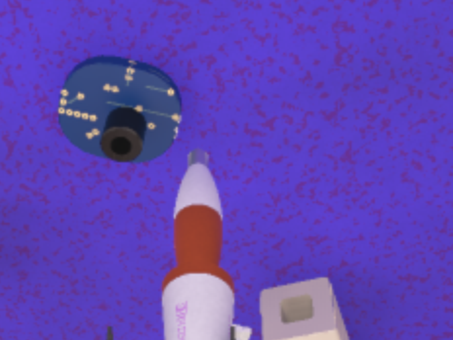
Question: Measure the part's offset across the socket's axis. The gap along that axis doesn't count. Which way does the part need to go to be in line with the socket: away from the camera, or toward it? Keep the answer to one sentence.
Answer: It needs to go away from the camera.
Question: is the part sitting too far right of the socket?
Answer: yes
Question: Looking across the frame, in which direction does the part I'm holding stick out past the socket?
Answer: To the right.
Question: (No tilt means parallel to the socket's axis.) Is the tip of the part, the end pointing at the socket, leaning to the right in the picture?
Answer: No
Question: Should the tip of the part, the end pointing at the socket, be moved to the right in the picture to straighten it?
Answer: Yes
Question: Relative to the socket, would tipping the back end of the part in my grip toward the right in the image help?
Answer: No
